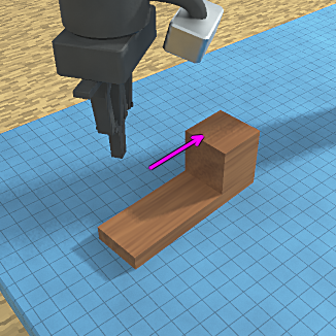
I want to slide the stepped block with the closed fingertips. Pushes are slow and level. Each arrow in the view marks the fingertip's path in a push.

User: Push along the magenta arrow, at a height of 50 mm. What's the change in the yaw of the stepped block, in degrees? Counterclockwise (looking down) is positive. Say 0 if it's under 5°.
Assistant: -15
